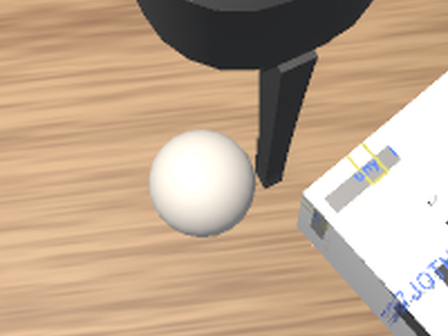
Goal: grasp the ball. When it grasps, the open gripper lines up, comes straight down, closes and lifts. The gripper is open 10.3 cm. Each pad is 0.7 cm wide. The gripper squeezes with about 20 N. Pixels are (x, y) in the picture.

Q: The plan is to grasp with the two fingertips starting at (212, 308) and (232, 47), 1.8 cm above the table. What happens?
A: It's held firmly, and lifts cleanly.
